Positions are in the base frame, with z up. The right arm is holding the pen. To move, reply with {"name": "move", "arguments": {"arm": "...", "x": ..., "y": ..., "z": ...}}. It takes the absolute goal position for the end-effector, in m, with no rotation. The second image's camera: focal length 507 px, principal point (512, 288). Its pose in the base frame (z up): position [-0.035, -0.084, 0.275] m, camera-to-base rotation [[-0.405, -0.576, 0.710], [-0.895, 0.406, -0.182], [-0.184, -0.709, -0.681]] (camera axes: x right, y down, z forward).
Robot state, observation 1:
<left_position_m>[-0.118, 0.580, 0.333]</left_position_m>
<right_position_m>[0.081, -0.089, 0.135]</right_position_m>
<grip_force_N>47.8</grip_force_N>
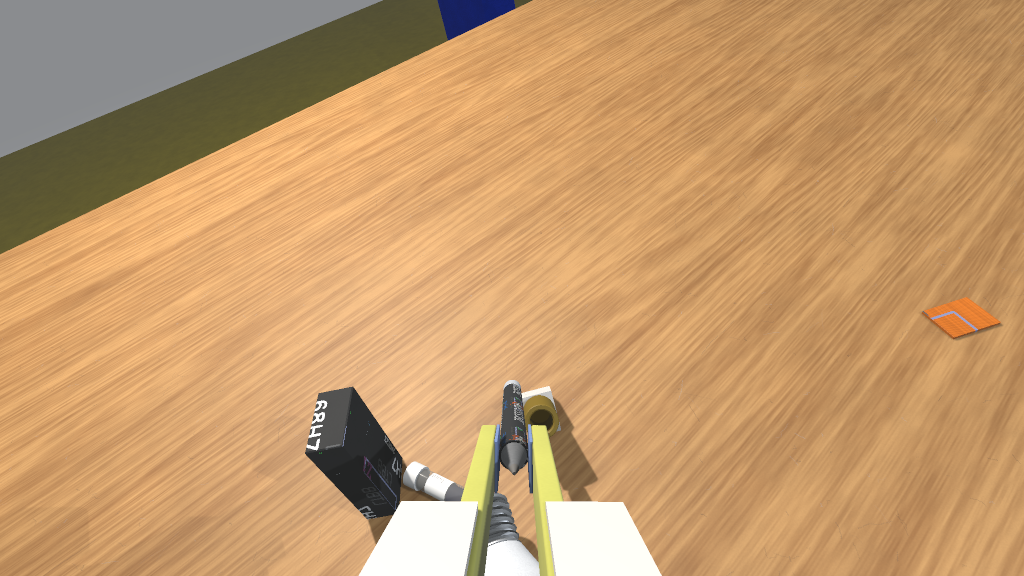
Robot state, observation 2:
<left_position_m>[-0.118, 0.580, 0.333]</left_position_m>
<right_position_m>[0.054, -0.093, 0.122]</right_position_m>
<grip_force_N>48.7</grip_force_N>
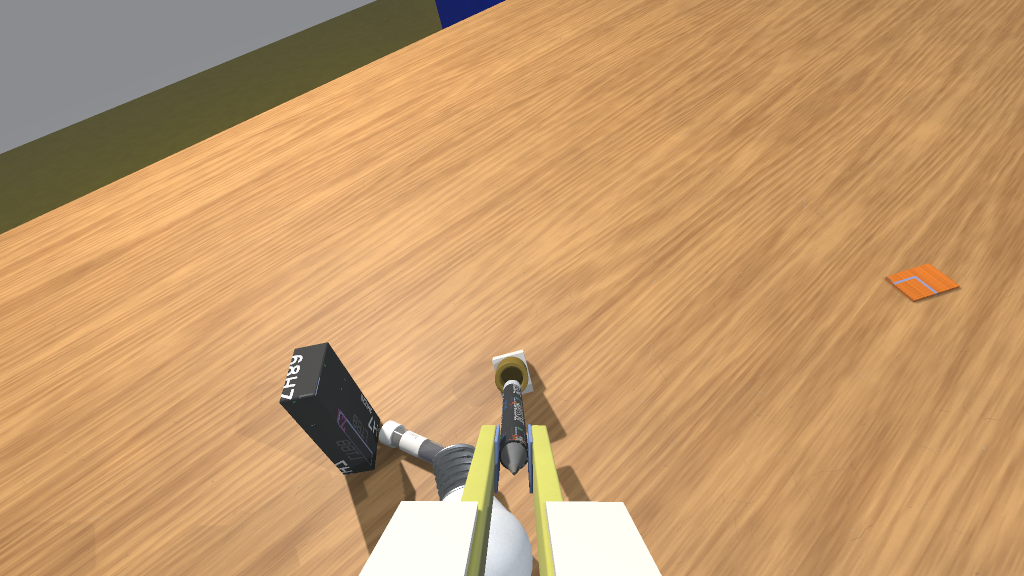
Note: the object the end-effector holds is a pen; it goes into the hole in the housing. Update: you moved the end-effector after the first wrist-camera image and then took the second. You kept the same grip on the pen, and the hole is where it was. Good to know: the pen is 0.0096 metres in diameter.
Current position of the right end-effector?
[0.054, -0.093, 0.122]
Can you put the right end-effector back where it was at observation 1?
{"name": "move", "arguments": {"arm": "right", "x": 0.081, "y": -0.089, "z": 0.135}}
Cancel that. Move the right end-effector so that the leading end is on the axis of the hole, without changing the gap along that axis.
{"name": "move", "arguments": {"arm": "right", "x": 0.056, "y": -0.094, "z": 0.124}}
